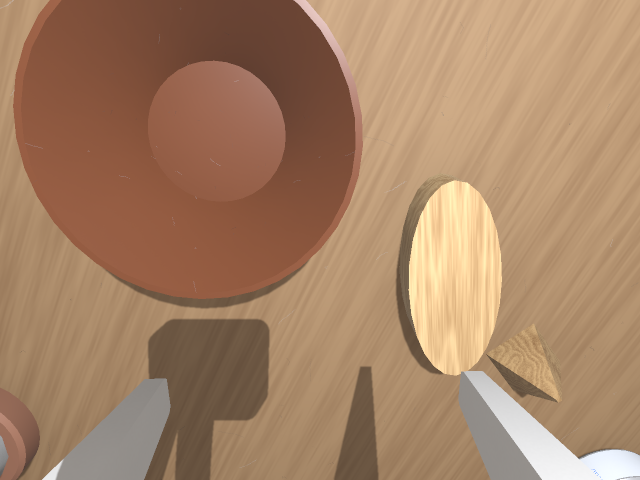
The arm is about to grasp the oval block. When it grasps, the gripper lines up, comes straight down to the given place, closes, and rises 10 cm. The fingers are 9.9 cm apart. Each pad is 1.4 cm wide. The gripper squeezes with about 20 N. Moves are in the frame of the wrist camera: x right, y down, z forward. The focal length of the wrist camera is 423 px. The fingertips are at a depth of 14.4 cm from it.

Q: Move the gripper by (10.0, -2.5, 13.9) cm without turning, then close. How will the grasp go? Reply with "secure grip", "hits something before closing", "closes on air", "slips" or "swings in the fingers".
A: secure grip

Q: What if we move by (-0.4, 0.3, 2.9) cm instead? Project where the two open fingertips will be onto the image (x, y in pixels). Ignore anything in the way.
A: (184, 375) and (427, 369)

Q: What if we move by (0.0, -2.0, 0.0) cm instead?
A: (168, 334) and (459, 328)

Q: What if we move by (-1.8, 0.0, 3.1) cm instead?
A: (150, 365) and (390, 359)

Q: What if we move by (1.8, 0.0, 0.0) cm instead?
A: (222, 392) and (513, 385)
